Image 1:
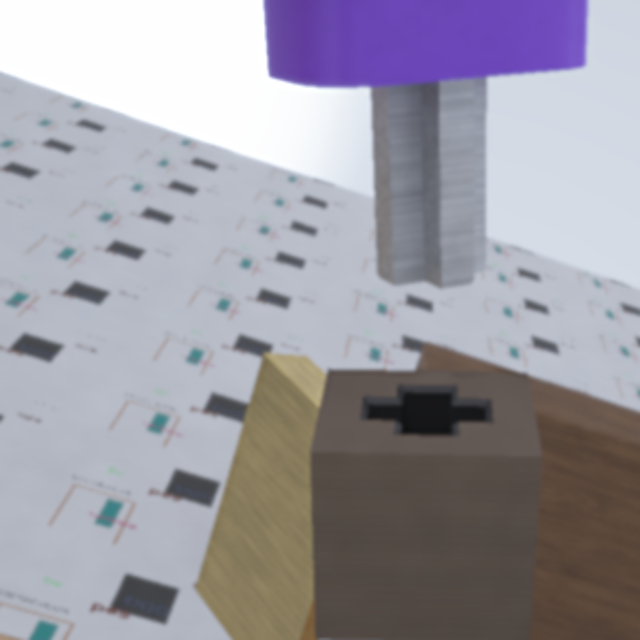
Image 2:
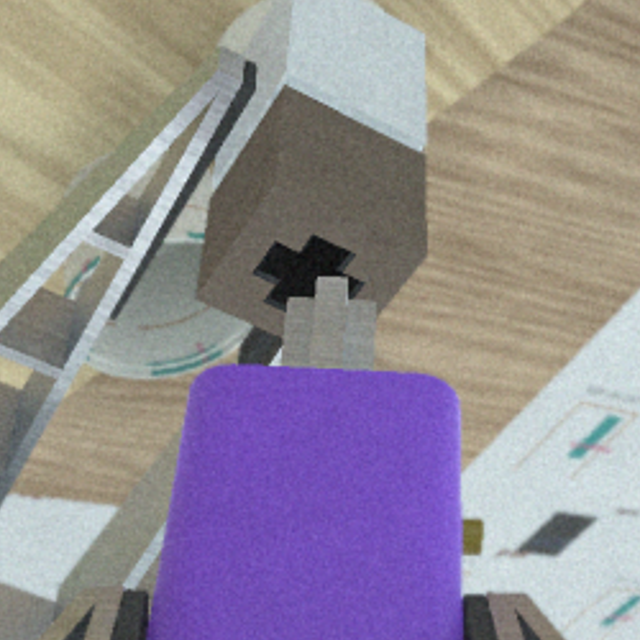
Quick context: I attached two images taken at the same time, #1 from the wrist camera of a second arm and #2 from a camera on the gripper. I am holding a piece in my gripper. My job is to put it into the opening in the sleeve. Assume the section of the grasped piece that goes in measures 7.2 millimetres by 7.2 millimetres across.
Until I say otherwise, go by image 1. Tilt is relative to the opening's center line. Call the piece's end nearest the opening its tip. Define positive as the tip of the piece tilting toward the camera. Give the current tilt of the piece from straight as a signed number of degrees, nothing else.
1.9

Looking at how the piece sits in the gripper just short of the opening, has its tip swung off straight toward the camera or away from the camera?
Its tip has swung 1.9° toward the camera.

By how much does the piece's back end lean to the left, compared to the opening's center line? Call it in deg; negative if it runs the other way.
2.1

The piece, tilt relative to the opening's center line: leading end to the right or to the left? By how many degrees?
2.1 degrees right

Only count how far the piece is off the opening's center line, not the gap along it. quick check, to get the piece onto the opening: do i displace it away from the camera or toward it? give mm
toward the camera, 4.4 mm

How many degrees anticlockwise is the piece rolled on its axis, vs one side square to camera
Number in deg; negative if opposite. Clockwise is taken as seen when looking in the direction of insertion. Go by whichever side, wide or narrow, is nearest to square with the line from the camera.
28.5

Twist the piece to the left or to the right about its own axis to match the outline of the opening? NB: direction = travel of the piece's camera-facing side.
left
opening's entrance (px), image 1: (427, 409)
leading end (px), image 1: (432, 275)
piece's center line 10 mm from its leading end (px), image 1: (429, 123)
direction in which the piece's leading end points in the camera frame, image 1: [0.02, 0.89, 0.45]
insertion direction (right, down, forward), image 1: [-0.02, 0.88, 0.48]
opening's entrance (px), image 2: (308, 278)
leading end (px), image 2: (332, 310)
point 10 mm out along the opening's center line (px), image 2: (303, 358)
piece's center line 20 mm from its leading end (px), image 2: (318, 487)
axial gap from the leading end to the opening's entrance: 8.1 mm
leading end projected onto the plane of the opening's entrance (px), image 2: (335, 245)
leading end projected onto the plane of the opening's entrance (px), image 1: (429, 385)

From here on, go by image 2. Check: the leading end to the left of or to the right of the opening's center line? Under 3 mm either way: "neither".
neither

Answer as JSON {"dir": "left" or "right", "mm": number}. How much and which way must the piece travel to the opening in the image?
{"dir": "left", "mm": 2.1}
